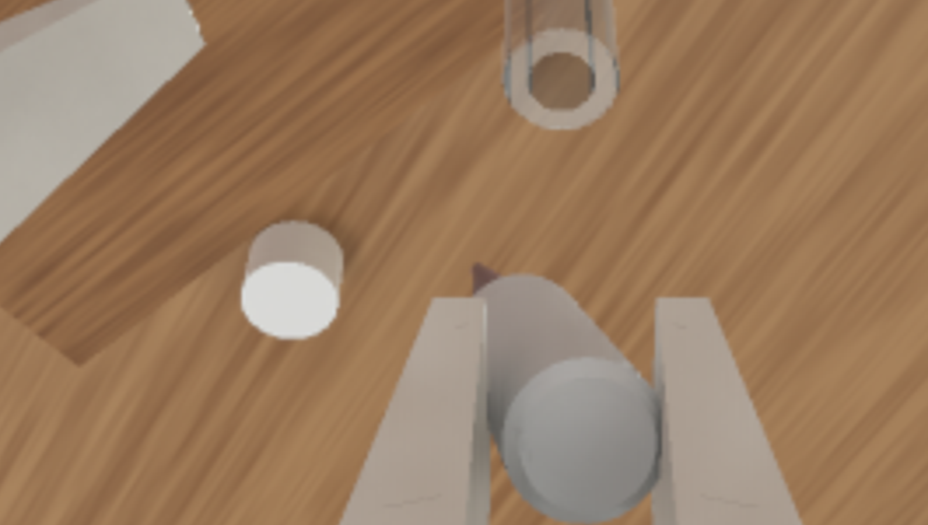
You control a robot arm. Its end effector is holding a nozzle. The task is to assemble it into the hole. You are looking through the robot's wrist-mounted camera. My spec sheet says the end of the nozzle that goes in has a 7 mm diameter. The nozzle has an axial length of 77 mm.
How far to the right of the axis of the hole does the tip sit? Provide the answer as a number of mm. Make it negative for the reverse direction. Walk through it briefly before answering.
Tip at [478, 269], hole at [561, 82]
Gap along the axis ≈ 29.5 mm
Pushed straight in, it lands at [482, 116]
Its miss has a component of 78.8 px to the left
Scale that way ≈ 8.75 px/mm
Offset = 78.8 / 8.75 = 9.0 mm
Answer: -9.0

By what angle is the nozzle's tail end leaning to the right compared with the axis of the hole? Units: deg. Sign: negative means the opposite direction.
6

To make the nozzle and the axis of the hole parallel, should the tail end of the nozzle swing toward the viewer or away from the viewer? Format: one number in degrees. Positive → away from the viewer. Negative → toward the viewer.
29

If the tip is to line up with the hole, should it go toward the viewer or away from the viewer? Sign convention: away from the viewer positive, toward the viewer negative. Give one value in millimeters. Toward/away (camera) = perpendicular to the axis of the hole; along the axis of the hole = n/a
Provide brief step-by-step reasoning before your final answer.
Tip at [478, 269], hole at [561, 82]
Gap along the axis ≈ 29.5 mm
Pushed straight in, it lands at [482, 116]
Its miss has a component of 34.6 px away from the viewer
Scale that way ≈ 7.49 px/mm
Offset = 34.6 / 7.49 = 4.6 mm
Answer: -4.6
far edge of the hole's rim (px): [561, 111]
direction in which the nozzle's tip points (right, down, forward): [-0.14, -0.09, 0.99]
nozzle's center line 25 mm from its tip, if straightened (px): [473, 434]
